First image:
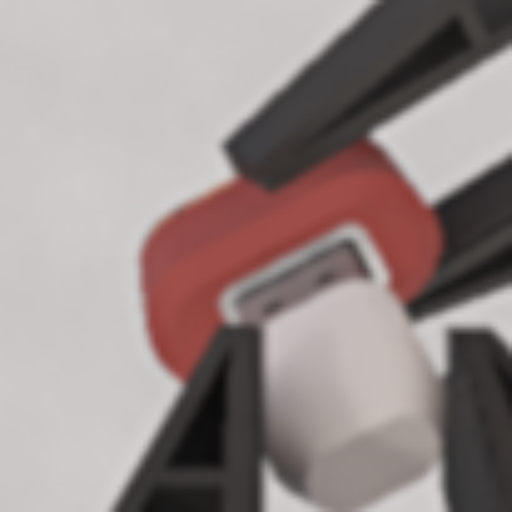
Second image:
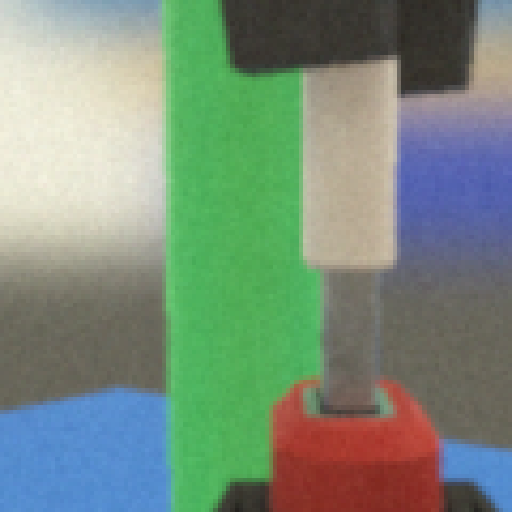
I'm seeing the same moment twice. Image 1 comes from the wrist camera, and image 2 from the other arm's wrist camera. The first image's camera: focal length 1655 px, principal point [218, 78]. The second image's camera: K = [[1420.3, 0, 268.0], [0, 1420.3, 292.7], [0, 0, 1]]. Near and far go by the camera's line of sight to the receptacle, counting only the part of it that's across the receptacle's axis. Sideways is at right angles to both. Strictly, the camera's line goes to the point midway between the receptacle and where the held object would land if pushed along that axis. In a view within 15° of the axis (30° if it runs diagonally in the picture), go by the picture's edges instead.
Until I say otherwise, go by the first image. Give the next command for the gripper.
It's lined up and straight, so push it straight in.
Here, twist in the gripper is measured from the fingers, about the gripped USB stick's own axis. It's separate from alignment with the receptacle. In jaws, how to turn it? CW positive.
+28.0°
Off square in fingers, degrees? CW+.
-28.0°
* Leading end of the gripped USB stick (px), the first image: [302, 293]
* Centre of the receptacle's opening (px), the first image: [304, 291]
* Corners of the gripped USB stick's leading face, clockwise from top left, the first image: [234, 303], [348, 242], [369, 282], [256, 343]
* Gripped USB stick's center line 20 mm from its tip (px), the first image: [335, 374]
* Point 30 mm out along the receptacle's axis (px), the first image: [360, 421]
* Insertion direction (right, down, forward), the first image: [-0.09, -0.20, 0.98]
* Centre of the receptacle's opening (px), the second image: [346, 401]
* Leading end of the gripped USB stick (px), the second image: [346, 398]
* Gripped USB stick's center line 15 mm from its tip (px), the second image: [347, 230]
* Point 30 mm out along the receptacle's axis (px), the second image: [349, 58]
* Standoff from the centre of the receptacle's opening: 0.2 mm
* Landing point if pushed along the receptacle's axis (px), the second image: [346, 400]
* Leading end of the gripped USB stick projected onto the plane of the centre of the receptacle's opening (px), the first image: [301, 292]
